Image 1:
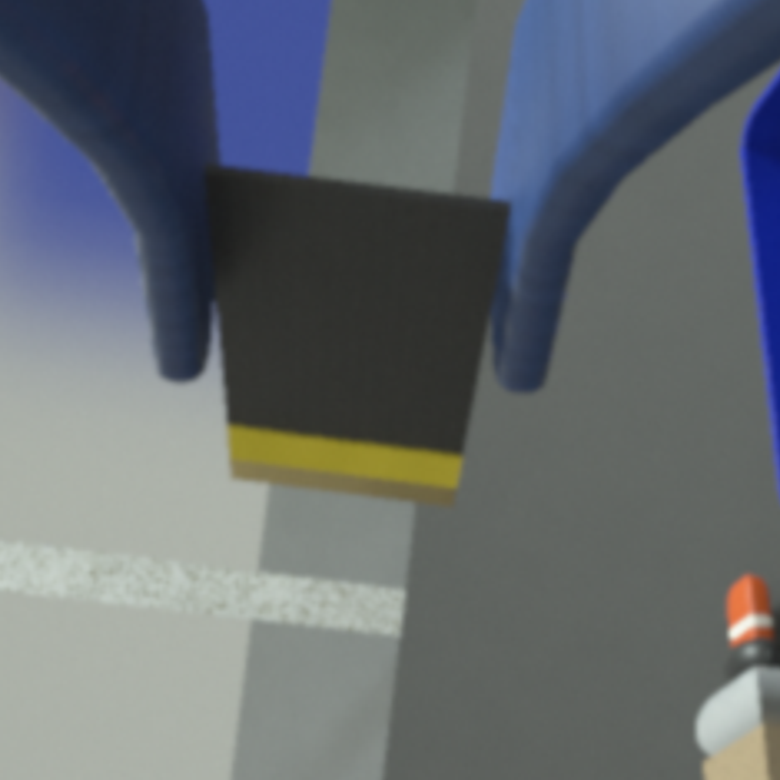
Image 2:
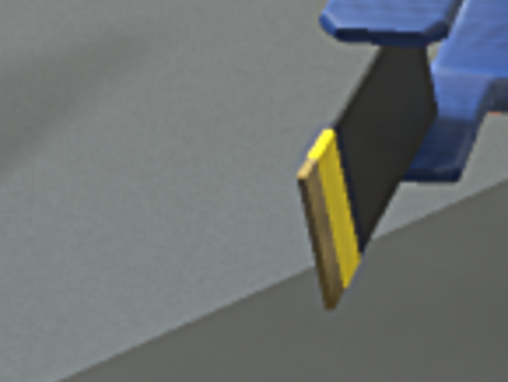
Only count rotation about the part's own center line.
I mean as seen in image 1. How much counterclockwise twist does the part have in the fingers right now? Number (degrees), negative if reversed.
-5.8

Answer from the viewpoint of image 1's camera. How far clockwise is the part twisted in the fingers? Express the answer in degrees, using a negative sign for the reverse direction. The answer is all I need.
5.8
